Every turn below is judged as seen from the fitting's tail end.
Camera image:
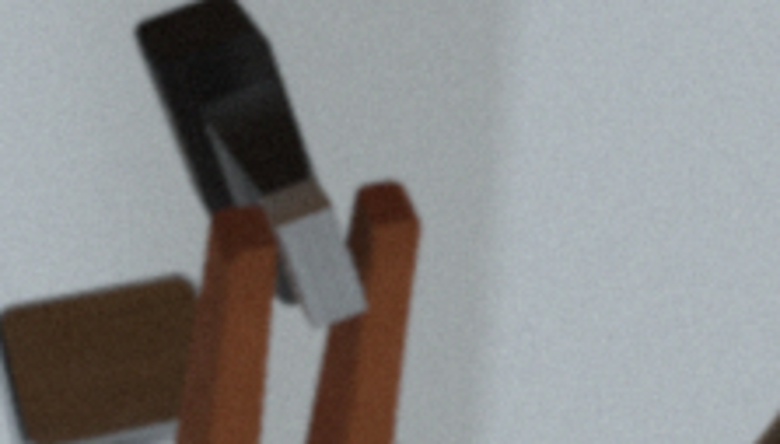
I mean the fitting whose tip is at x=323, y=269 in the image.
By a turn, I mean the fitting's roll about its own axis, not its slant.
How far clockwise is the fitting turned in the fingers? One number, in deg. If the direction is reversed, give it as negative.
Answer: 14

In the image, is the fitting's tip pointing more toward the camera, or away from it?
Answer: toward

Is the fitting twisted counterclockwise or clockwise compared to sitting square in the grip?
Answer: clockwise
